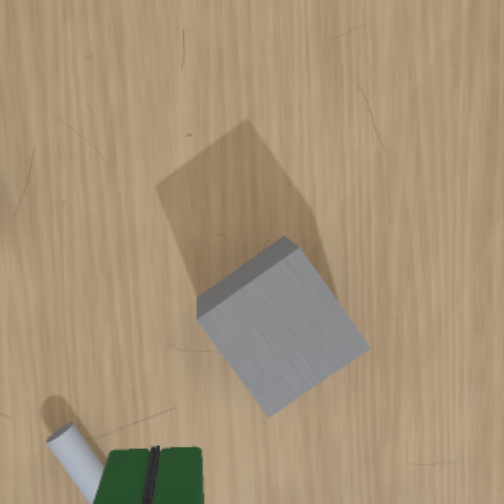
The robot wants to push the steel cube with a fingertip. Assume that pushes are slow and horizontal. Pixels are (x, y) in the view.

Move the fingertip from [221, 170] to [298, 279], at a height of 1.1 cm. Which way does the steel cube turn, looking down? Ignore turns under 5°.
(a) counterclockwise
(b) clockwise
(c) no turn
b
